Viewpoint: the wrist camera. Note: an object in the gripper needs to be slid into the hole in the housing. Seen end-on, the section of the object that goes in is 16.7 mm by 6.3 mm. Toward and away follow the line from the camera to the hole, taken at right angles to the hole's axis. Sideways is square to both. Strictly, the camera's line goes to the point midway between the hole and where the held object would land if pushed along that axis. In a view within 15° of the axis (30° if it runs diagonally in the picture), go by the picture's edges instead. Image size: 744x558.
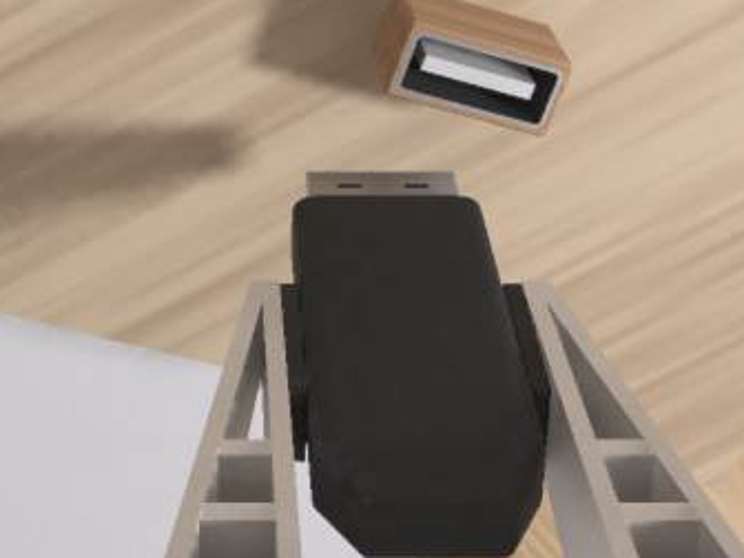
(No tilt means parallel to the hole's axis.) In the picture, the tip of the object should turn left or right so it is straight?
left

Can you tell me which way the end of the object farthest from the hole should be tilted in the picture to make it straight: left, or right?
Right

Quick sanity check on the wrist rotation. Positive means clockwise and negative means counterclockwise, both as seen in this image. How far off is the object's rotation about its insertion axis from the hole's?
-18°

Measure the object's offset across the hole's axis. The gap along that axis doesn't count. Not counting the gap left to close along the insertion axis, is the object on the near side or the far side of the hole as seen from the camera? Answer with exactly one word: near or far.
far

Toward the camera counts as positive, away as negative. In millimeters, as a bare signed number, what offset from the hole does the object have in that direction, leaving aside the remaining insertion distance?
-6.6

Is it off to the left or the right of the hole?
left

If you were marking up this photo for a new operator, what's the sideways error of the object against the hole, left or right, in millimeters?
Left, 15.2 mm

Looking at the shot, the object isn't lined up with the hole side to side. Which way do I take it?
Right

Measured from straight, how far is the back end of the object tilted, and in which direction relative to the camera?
3°, away from the camera

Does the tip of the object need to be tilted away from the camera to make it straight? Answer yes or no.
yes

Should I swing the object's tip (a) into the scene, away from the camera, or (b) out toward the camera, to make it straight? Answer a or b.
a
